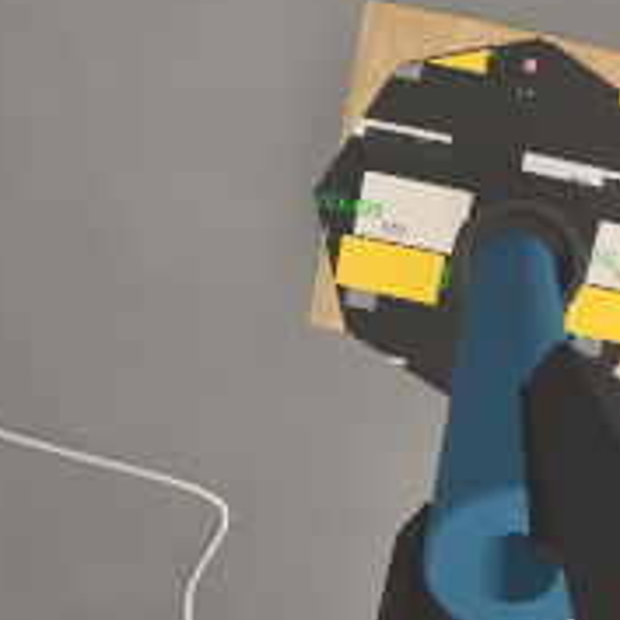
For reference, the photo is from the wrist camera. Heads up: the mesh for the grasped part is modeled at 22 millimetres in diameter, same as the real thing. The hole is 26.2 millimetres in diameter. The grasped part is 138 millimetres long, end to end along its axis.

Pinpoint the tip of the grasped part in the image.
[512, 272]

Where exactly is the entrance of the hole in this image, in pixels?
[518, 264]

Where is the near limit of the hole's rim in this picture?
[513, 217]

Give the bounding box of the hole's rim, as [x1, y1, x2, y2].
[469, 217, 567, 311]

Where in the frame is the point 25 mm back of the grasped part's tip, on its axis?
[513, 299]

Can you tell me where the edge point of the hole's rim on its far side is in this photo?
[523, 311]

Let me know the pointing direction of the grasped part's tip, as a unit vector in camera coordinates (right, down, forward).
[0.06, -0.24, 0.97]

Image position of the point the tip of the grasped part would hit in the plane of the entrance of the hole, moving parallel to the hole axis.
[512, 271]

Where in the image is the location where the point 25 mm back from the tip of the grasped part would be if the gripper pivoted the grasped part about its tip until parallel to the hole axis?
[515, 301]

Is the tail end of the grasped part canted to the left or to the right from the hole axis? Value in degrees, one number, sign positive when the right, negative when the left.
-1

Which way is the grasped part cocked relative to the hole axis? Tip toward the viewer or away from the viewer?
Away

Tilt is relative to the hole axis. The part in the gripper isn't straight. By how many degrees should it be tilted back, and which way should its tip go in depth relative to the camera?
2°, tip toward the camera

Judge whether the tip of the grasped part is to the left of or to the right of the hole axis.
Left

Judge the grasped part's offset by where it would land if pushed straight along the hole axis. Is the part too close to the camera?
No.

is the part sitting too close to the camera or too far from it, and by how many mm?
too far from the camera, 1.7 mm
